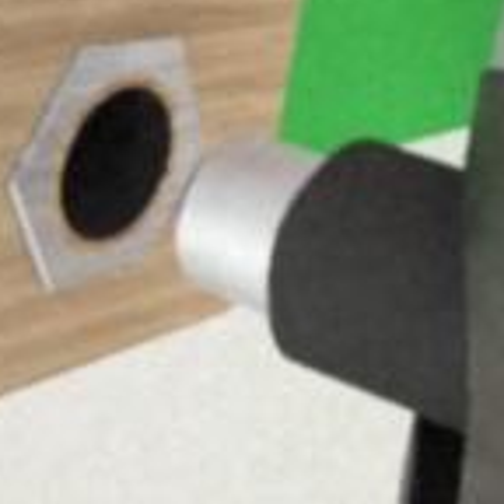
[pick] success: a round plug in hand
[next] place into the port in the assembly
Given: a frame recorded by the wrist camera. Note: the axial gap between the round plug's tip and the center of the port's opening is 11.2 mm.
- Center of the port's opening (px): [117, 164]
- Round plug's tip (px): [210, 204]
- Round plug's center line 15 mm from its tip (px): [347, 255]
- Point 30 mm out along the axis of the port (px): [381, 275]
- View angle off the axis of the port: 54°
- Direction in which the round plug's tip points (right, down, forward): [-0.87, -0.31, 0.39]
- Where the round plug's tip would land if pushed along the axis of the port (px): [117, 165]
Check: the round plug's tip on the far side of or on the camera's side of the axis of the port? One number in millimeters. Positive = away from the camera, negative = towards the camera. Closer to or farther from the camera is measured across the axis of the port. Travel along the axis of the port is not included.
0
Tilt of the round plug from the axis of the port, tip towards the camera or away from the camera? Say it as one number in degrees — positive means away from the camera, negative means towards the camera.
0
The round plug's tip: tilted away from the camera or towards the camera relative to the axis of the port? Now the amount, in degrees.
0°
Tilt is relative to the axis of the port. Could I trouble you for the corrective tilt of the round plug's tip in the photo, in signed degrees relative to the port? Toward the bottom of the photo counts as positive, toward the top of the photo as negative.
-2°
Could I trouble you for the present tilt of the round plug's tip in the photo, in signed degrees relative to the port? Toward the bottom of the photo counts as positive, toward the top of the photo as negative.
+2°
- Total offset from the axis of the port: 0 mm
